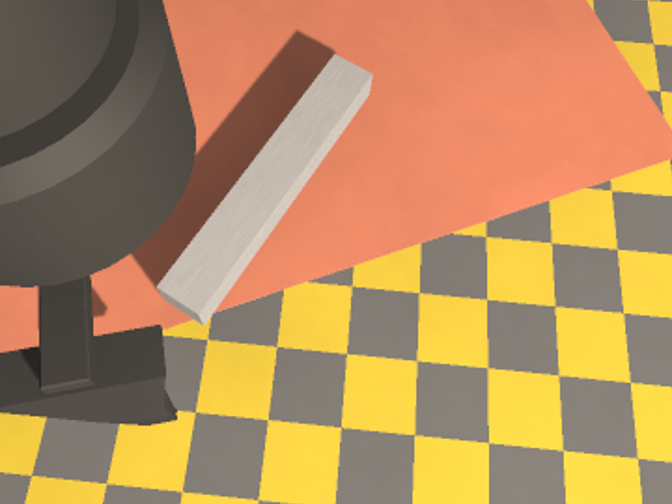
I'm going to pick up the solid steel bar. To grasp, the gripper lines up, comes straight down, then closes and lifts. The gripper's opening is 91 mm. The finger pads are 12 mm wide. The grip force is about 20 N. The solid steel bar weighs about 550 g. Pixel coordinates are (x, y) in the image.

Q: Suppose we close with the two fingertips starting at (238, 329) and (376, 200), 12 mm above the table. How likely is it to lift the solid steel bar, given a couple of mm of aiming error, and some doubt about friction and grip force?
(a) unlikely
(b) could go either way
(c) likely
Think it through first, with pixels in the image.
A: Way in: clear.
Between the pads: nothing. They close 12 mm to the side of it.
Answer: a
